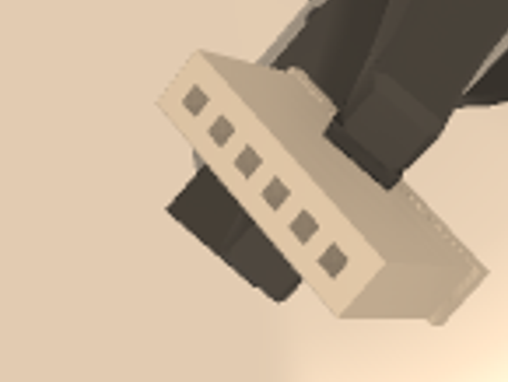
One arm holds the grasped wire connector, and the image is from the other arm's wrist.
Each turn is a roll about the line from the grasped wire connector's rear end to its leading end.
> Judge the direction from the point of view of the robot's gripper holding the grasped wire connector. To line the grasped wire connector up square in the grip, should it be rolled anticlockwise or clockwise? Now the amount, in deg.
anticlockwise, 3°

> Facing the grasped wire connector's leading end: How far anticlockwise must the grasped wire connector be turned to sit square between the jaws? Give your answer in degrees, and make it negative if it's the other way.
-3

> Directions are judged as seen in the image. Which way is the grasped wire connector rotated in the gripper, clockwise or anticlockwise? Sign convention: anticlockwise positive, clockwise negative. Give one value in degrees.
3
